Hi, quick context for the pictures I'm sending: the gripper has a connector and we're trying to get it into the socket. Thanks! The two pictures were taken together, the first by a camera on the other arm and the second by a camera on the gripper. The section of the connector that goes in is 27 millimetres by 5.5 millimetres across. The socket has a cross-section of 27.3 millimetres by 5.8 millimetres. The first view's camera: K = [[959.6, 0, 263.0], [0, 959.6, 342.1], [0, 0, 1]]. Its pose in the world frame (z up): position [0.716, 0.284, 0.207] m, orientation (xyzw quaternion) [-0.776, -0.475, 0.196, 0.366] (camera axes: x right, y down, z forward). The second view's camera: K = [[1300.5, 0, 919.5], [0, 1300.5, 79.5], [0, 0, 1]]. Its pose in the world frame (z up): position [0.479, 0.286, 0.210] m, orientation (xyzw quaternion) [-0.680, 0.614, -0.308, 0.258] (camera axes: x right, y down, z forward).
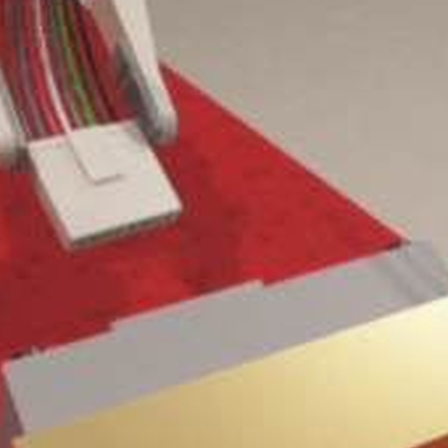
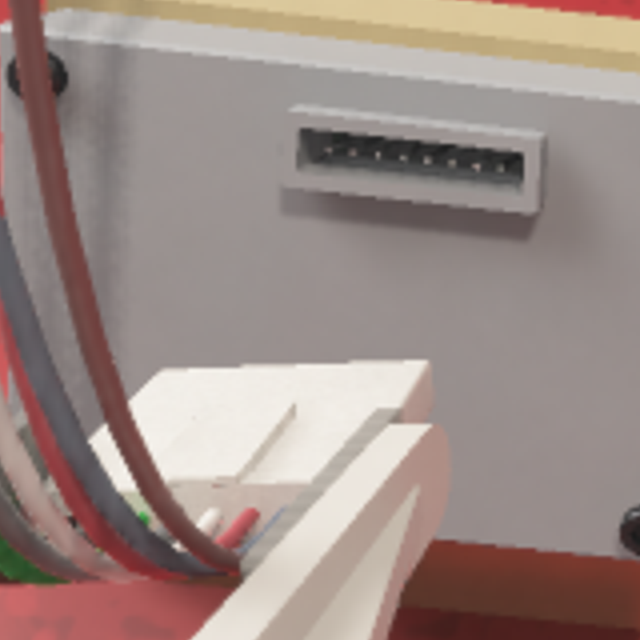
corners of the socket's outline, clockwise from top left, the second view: (297, 127), (524, 152), (522, 198), (296, 173)
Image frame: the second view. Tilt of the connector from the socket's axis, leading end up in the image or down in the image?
up
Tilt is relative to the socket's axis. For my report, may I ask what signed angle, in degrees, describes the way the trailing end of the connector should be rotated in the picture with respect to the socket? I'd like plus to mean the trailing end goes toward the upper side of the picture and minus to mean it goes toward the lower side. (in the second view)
+2.3°
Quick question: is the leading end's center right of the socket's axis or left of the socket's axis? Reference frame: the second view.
left
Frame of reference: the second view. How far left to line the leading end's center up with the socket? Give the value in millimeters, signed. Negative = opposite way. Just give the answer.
-3
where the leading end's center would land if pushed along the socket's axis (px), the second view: (397, 295)
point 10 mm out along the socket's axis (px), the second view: (376, 186)
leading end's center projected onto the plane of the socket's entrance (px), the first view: (169, 339)
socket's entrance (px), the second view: (410, 162)
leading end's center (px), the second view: (299, 388)
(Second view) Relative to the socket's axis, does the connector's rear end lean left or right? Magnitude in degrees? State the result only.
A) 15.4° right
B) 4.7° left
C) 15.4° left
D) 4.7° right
D
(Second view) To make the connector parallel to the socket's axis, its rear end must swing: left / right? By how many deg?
4.7° left
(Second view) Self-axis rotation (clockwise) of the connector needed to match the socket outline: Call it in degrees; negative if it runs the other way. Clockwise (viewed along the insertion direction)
6.7
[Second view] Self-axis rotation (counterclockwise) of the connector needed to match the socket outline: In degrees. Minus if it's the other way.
-6.7
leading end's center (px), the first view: (125, 229)
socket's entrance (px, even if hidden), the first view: (182, 309)
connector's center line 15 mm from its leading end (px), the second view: (239, 464)
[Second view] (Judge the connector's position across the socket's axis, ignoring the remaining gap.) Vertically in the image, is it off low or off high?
Low
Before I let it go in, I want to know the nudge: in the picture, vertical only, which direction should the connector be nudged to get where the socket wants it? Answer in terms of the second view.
Up
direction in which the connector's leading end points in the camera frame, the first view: [0.46, 0.86, -0.21]
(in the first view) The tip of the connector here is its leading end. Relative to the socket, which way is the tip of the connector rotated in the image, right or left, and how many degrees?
Right, 5.3 degrees
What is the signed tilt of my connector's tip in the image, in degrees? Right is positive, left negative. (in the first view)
5.3°
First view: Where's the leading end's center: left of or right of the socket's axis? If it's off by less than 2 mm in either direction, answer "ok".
left
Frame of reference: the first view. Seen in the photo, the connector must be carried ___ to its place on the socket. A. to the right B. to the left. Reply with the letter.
A
